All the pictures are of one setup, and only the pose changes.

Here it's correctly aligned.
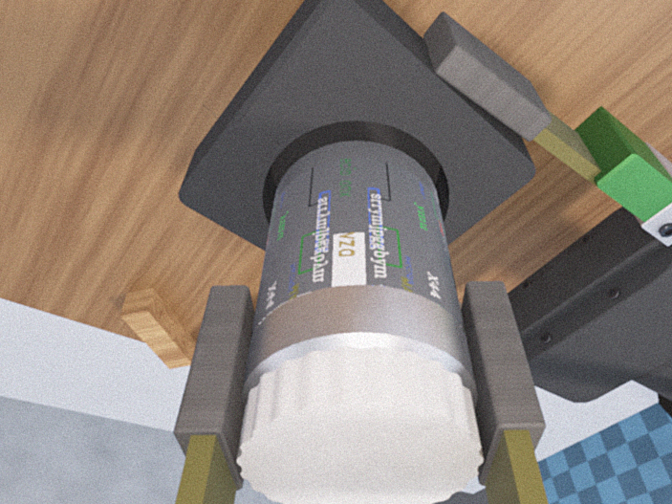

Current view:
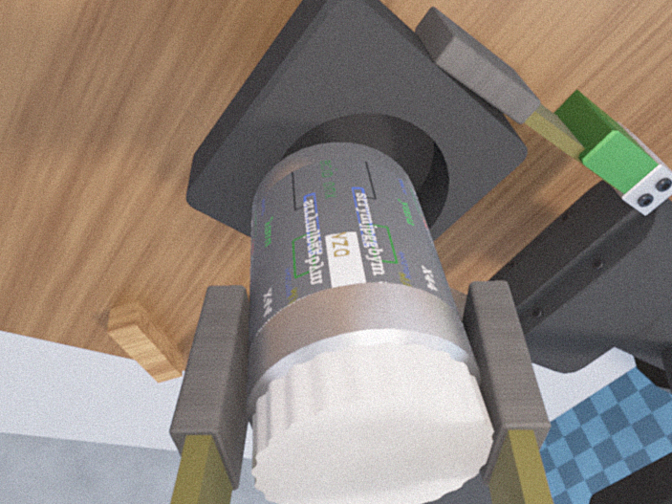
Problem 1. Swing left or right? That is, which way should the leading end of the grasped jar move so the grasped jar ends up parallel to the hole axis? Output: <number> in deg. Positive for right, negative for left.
0
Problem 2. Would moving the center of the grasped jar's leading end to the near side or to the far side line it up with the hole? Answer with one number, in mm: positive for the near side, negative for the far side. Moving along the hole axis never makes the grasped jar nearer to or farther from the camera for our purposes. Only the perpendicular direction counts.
-2.4
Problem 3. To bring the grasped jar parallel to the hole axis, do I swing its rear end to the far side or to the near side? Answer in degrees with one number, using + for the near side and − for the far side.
0
